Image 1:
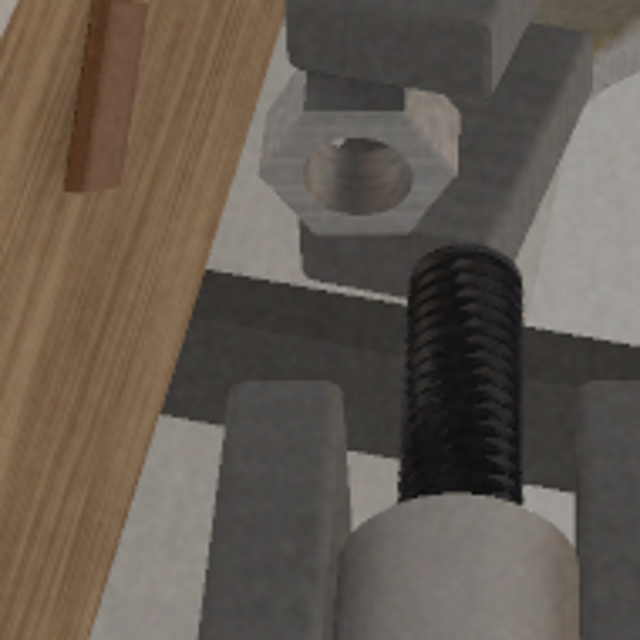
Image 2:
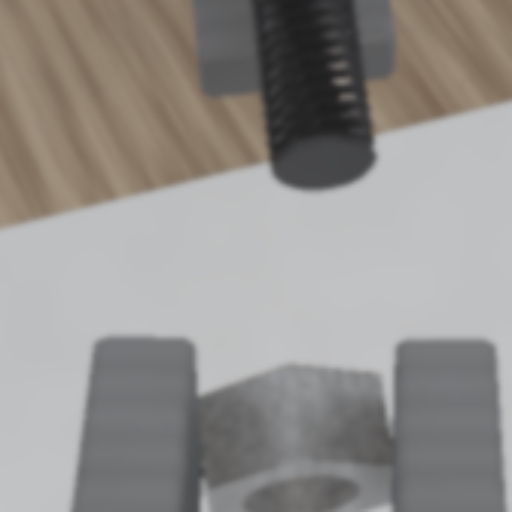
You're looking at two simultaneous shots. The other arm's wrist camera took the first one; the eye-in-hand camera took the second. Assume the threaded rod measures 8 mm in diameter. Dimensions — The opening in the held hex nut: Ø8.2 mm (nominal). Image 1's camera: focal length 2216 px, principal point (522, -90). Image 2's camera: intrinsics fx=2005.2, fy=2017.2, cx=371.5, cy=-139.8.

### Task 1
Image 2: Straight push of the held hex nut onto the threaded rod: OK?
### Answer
Not yet. Move the held hex nut 4 mm right and 8 mm towards the camera. Then guide it straight on.
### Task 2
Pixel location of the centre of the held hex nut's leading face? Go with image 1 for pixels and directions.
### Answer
(357, 177)
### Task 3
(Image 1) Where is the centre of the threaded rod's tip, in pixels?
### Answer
(466, 279)
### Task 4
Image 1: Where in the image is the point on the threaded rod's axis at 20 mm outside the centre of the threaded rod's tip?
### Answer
(471, 78)
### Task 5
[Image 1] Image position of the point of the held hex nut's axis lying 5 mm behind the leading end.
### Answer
(361, 129)
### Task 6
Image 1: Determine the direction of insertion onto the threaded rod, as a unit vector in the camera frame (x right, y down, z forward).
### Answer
[0.00, 0.63, -0.78]
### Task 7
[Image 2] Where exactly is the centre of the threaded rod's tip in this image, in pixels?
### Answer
(324, 167)
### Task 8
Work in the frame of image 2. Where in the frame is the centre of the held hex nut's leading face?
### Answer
(290, 402)
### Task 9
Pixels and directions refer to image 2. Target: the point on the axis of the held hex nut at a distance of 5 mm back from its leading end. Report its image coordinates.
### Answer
(298, 471)
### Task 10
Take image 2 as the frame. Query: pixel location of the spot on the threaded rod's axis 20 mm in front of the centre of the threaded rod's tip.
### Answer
(360, 439)
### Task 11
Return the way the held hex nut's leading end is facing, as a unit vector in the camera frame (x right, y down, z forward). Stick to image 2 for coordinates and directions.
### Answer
[-0.13, -0.80, 0.58]
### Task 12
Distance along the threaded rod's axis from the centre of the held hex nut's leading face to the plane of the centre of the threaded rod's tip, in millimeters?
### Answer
14 mm
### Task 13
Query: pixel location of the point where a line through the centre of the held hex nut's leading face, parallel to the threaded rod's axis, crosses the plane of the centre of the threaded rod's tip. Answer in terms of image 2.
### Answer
(271, 226)
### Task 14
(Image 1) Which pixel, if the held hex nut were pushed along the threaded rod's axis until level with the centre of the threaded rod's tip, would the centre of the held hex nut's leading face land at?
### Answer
(346, 319)
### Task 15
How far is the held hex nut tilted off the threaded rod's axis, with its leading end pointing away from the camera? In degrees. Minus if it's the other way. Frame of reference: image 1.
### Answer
0.0
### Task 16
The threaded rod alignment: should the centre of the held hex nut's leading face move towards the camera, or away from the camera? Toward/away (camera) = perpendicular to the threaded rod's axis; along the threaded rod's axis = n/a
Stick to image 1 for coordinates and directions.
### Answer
towards
